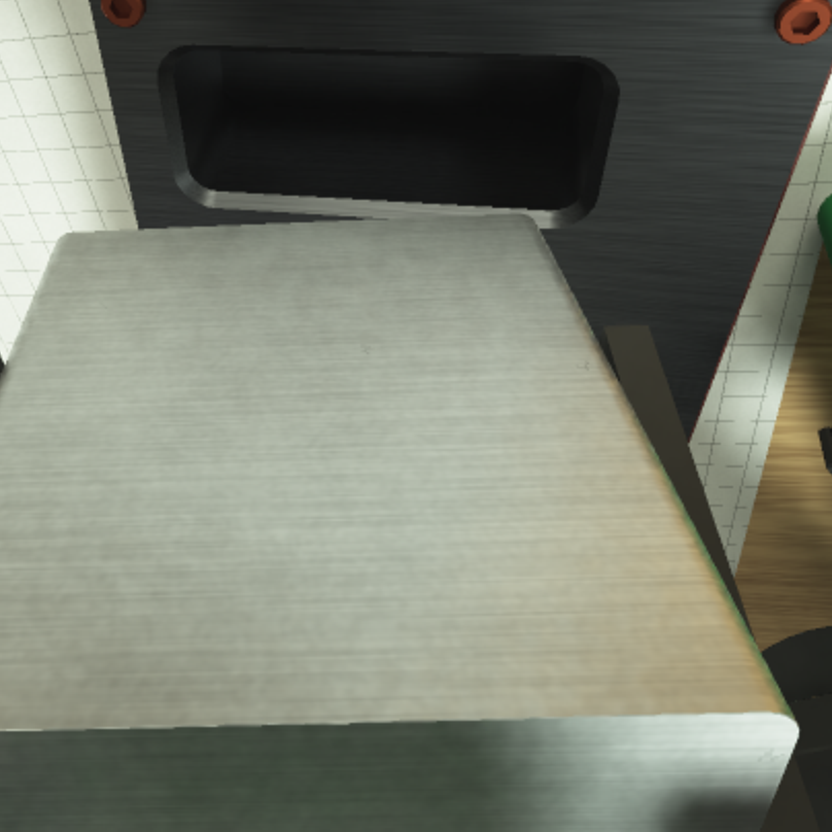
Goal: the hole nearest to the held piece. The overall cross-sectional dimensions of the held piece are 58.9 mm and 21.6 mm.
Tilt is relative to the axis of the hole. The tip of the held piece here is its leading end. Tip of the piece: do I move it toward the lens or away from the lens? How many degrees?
Toward the lens, 15°
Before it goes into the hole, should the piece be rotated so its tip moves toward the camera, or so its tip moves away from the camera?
It should be rotated so its tip moves toward the camera.
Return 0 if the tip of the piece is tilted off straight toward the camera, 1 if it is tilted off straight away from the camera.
1
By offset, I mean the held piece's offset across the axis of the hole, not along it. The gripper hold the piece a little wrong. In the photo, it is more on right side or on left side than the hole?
Left side
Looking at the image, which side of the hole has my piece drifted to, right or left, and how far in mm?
Left, 6.1 mm
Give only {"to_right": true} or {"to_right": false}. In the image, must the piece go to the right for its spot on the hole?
{"to_right": true}
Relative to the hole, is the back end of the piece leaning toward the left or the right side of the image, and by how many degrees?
Toward the right side, 9 degrees
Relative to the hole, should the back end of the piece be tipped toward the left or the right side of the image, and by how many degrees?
Toward the left side, 9 degrees
